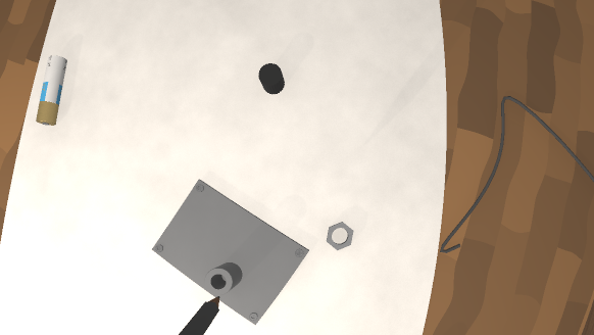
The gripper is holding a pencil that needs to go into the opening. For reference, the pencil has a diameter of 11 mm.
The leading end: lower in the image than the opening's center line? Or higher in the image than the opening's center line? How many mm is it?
4 mm lower

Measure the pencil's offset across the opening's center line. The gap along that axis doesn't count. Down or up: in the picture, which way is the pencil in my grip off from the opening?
down

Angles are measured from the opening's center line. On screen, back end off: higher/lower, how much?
Lower, 5.7°

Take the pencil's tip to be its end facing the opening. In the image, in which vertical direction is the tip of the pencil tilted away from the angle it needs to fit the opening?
Up

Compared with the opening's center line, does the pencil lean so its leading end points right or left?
Left
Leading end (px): [218, 296]
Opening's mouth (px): [218, 281]
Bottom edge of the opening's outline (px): [218, 289]
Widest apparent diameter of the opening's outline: 16 px
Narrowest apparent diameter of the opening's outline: 15 px
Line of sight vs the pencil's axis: 20.1 degrees

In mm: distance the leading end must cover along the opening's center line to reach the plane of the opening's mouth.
Unclear from this far: roughly 14 to 45 mm. A closer look would settle it.
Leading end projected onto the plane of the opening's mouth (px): [231, 287]
